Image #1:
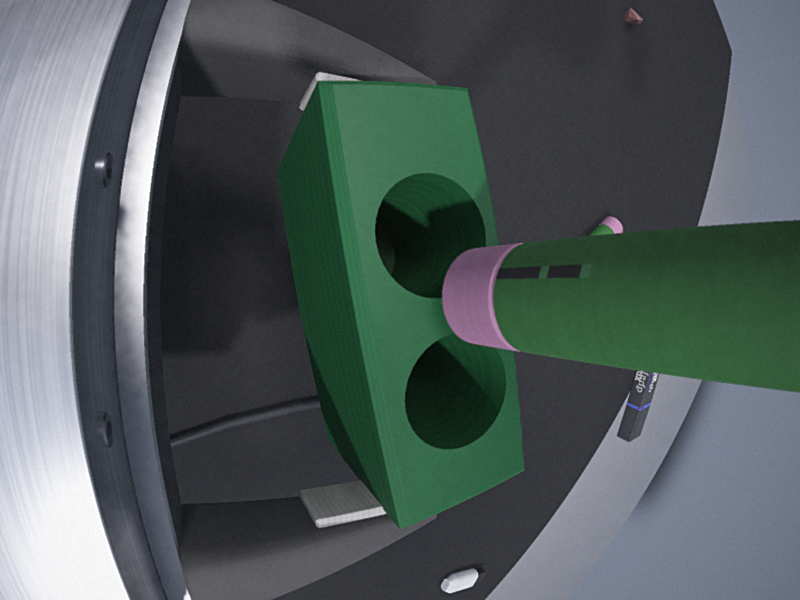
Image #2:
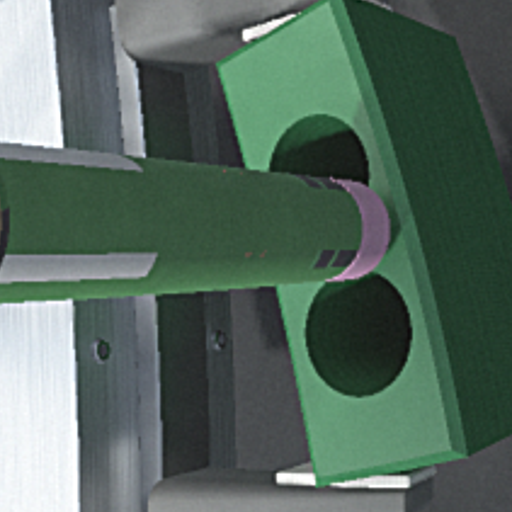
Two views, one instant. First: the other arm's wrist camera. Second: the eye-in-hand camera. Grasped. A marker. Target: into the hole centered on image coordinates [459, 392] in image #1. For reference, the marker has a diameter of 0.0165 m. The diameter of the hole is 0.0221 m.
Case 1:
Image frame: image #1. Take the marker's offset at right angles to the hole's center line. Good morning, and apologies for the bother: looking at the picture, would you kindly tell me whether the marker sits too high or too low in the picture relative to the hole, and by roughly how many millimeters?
Too high, by 17.4 mm
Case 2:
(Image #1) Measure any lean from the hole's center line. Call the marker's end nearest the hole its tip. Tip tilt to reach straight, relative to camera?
6° away from the camera.
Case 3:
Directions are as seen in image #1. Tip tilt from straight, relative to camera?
6° toward the camera.
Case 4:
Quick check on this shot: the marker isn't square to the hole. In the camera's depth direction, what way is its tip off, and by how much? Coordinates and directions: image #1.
Toward the camera, 6°
